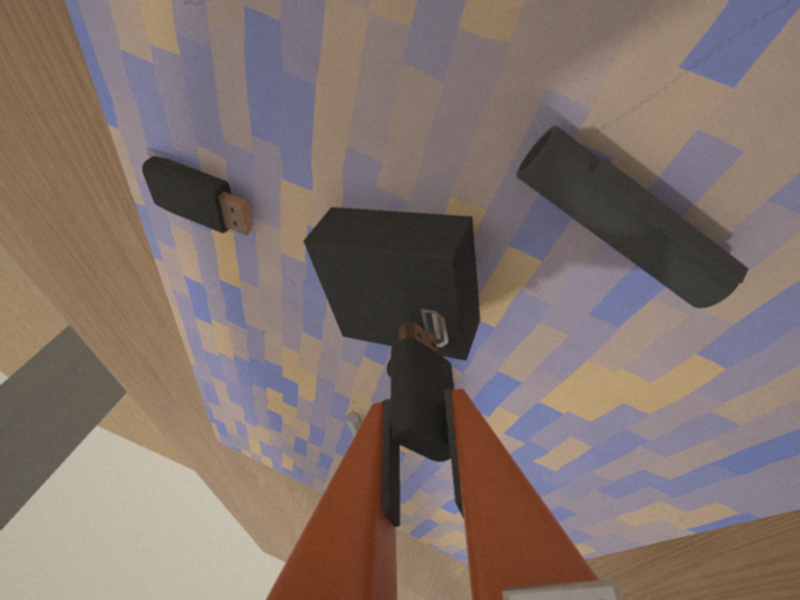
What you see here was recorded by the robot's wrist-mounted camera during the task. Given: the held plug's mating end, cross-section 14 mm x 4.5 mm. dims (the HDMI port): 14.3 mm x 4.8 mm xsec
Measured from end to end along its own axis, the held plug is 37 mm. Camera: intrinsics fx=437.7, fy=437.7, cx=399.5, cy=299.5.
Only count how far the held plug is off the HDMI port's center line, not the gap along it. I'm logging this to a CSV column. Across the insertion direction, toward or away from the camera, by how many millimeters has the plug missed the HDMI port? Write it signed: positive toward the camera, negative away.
-2.8
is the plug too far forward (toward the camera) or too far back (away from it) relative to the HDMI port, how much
too far back, 2.8 mm
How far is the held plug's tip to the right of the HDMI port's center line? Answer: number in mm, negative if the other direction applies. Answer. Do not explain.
-3.7
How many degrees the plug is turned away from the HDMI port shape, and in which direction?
36° counterclockwise
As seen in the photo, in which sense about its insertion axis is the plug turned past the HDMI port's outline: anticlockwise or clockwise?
anticlockwise
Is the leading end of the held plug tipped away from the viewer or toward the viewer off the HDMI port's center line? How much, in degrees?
Away, 9 degrees
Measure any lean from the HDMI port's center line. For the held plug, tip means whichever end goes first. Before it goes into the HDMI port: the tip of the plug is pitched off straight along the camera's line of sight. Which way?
Away from the lens
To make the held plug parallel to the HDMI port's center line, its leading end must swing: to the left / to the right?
Right
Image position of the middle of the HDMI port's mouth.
x=435, y=329
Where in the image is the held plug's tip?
x=420, y=333
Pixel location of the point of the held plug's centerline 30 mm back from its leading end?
x=425, y=419
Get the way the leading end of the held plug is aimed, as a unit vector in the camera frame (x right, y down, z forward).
[-0.01, -0.69, 0.72]
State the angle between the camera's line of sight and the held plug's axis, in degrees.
48 degrees
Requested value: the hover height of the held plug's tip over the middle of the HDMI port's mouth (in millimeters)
1.8 mm
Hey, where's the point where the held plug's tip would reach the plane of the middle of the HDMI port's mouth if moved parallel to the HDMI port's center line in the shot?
x=422, y=329
